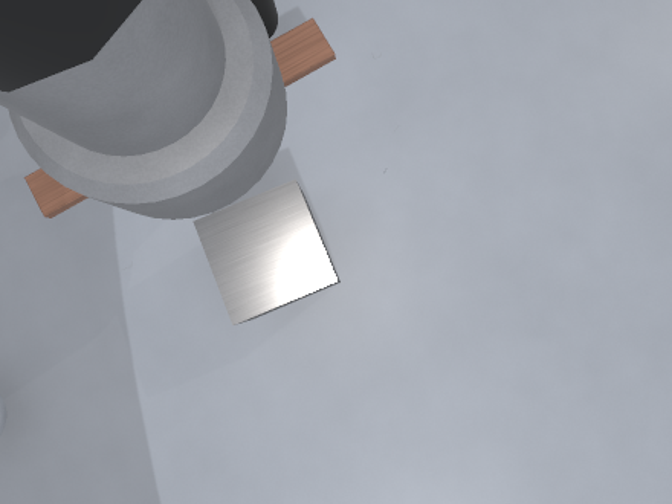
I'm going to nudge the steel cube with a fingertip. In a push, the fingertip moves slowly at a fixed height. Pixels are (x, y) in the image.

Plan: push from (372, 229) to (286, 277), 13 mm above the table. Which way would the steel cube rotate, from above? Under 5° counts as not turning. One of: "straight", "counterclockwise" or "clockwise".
clockwise
